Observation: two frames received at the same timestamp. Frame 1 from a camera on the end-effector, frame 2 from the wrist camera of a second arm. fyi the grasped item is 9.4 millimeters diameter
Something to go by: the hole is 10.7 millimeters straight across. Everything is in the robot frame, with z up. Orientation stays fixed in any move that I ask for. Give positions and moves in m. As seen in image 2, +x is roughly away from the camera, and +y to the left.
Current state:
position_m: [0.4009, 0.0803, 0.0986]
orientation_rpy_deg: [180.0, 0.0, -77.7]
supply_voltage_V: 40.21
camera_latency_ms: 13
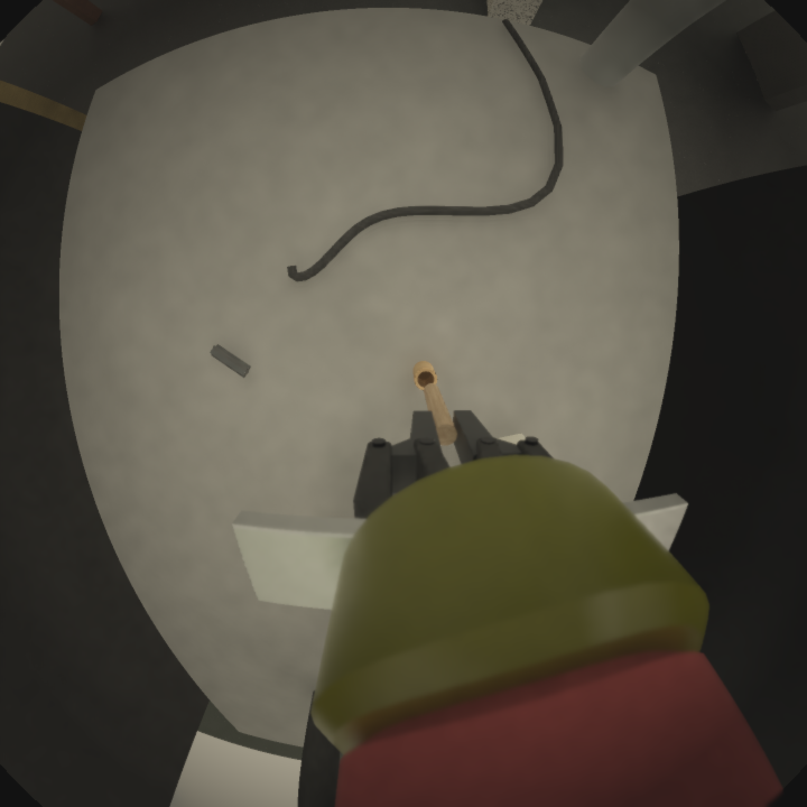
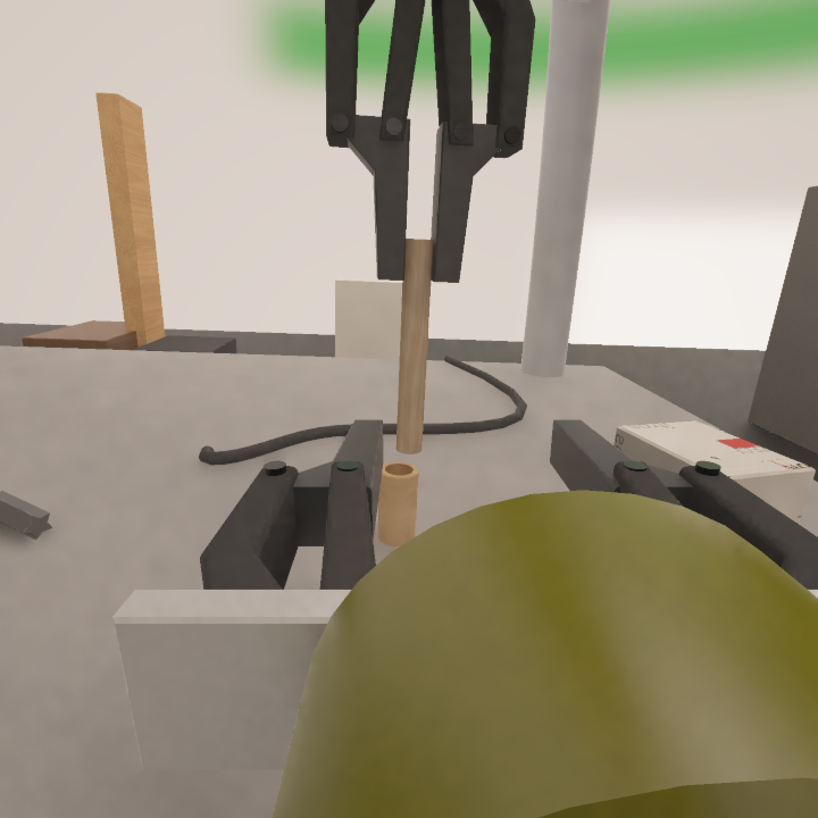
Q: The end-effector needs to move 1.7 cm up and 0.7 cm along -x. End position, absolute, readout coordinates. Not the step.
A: [0.3939, 0.0803, 0.1156]
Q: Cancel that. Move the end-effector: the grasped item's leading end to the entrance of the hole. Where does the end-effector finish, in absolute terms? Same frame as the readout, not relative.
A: [0.4051, 0.0841, 0.0884]
